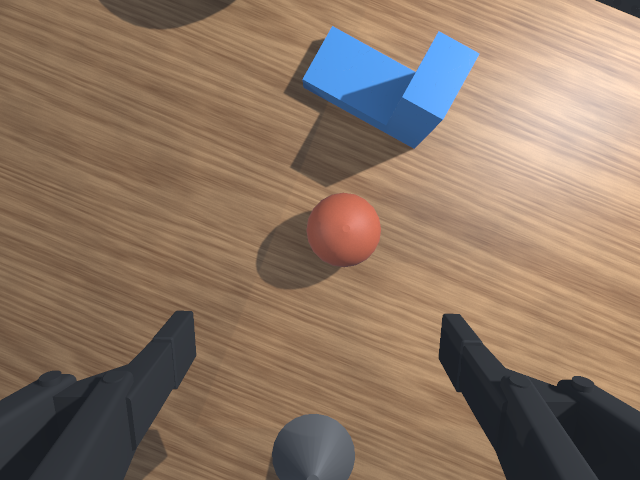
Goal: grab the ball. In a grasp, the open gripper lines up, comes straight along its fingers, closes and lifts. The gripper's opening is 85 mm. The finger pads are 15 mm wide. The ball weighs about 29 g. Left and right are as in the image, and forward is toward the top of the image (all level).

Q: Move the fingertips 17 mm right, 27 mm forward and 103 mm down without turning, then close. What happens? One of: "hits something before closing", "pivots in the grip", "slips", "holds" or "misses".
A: holds
